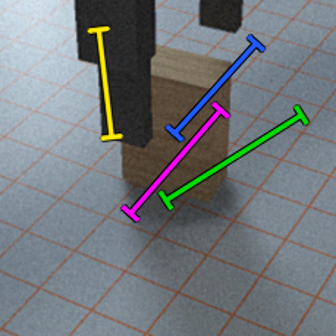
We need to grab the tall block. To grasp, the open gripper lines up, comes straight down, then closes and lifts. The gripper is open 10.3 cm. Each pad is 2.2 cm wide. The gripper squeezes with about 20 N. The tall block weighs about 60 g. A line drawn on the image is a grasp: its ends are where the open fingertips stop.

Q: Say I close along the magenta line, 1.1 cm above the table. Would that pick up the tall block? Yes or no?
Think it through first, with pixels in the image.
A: Open fingertips: (130, 213) and (220, 110)
Way in: clear.
The fingers overlap it by 6.1 cm from their tips.
Width at the pads: 2.7 cm
Once gripped, the pads press on it head-on.
Weight: about 60 g
Center of mass: (175, 122), 0.1 cm horizontally from the middle of where it's gripped
The pads can hold that.
Answer: Yes
